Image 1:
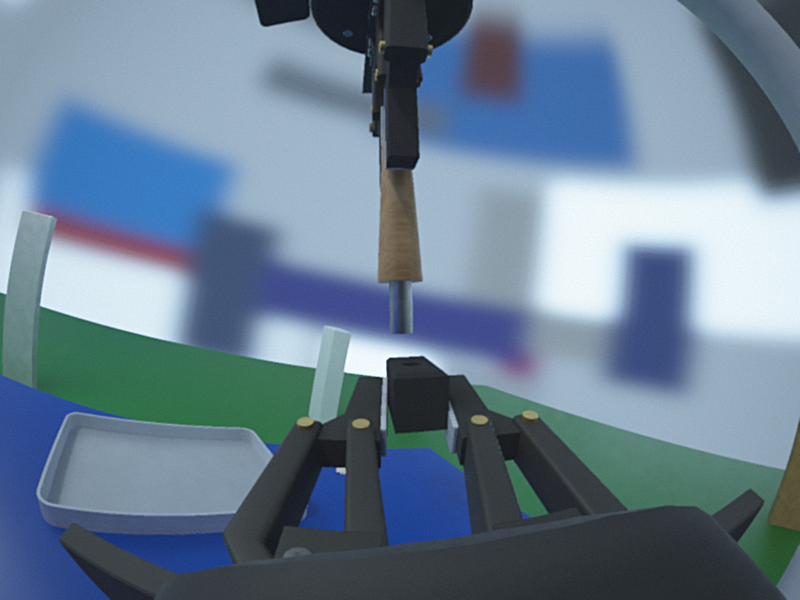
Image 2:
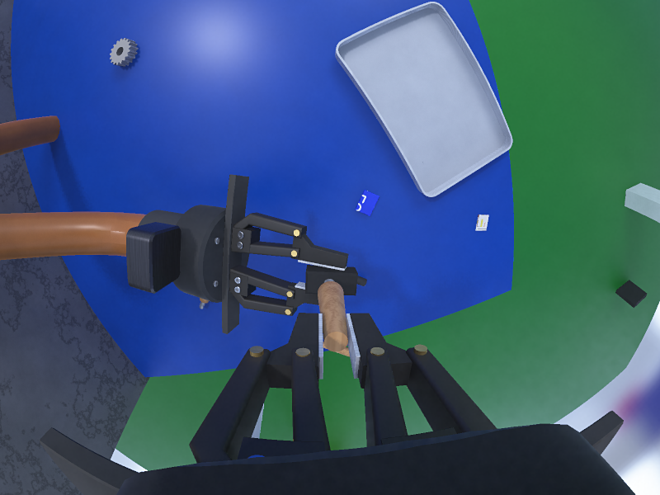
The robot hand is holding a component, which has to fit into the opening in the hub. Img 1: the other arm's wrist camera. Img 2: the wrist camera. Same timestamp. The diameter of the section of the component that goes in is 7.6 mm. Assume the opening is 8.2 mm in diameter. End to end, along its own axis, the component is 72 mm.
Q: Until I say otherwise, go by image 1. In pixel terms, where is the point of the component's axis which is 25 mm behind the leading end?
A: (399, 258)
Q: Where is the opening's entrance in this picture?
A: (413, 363)
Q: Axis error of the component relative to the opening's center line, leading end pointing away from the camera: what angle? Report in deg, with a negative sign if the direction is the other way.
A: 0
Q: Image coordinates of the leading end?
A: (401, 333)
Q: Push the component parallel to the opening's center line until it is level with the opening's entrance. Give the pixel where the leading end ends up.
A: (402, 364)
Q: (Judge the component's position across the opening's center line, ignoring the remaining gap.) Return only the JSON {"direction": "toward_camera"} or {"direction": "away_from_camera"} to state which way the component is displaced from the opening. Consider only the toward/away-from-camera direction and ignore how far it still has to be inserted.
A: {"direction": "toward_camera"}
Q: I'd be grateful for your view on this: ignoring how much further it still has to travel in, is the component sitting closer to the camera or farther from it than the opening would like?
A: closer
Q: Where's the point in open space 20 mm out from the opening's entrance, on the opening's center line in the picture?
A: (411, 304)
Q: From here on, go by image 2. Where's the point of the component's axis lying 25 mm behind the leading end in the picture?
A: (331, 298)
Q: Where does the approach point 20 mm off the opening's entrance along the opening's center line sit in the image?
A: (330, 294)
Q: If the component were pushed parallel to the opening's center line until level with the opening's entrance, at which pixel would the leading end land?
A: (328, 279)
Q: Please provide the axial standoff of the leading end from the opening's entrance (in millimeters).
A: 11
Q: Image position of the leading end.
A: (329, 284)
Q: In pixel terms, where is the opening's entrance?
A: (329, 284)
